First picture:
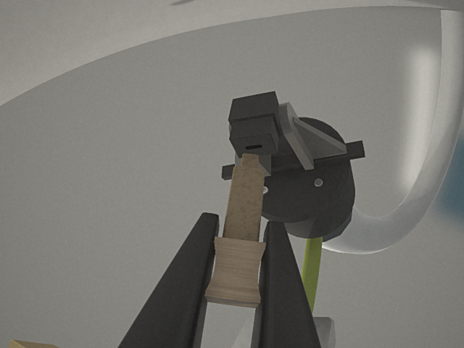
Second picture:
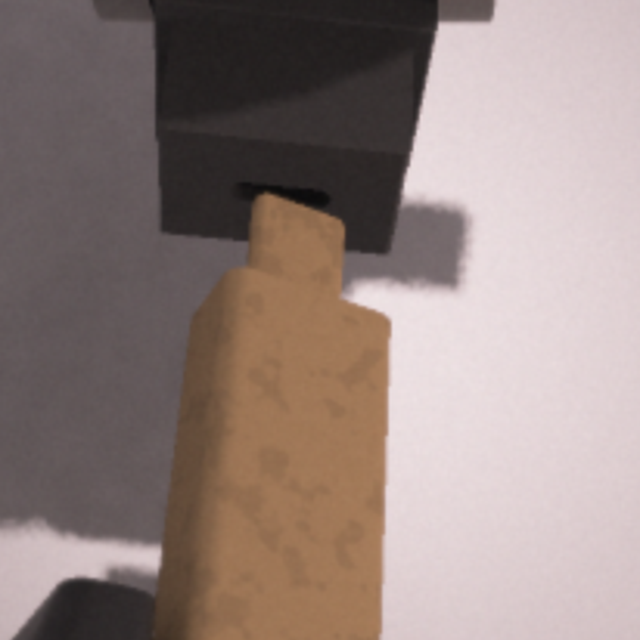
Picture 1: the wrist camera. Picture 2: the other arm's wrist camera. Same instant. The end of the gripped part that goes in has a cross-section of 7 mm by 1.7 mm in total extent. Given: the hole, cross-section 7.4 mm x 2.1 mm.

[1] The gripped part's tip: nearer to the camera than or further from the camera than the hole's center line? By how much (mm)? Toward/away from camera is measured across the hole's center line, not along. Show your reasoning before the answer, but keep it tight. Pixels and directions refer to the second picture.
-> The second picture: tip at (299, 213), hole at (280, 195)
The first picture: tip at (250, 155), hole at (253, 147)
Let g be the gap along the axis, d the offset away from the second picture's camera, and s the offset to the right in the second picture
s ≈ 1.5 mm
In the second picture it looks 1.1 mm out along the axis: 0.76 g + 0.65 d - 0.01 s = 1.1
In the first picture it looks 3.5 mm out along the axis: 0.74 g - 0.62 d + 0.24 s = 3.5
Solving: g = 2.9 mm, d = -1.6 mm
So: 1.6 mm nearer

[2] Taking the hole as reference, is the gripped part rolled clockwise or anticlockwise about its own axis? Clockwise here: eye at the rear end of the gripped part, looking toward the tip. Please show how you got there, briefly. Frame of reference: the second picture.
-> Across its tip, its midline runs from (254, 197) to (342, 228)
Matched to the hole, that would run from (250, 208) to (347, 217)
So it's rolled about 21° clockwise
So: clockwise
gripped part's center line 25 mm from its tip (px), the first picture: (244, 208)
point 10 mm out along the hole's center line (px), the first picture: (251, 166)
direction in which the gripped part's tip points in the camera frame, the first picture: [0.13, -0.80, 0.58]
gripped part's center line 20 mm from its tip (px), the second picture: (280, 457)
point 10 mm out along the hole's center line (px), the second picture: (270, 306)
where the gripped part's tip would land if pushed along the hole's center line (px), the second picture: (301, 182)
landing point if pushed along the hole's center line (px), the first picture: (251, 150)
